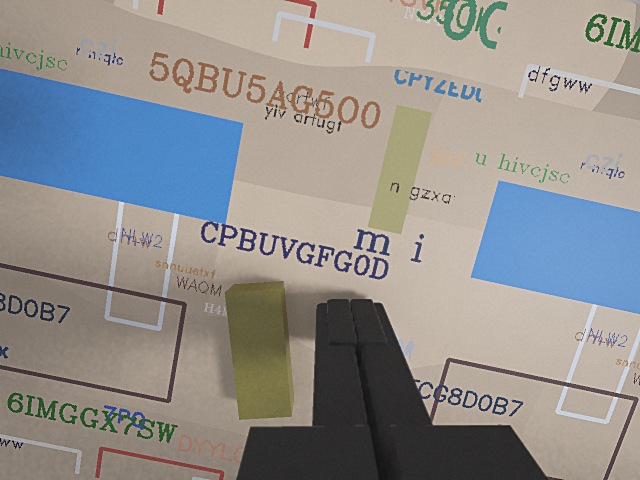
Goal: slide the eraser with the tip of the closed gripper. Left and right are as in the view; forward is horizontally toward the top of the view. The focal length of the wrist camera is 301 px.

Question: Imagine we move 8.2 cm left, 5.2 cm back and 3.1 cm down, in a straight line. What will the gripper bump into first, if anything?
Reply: The table
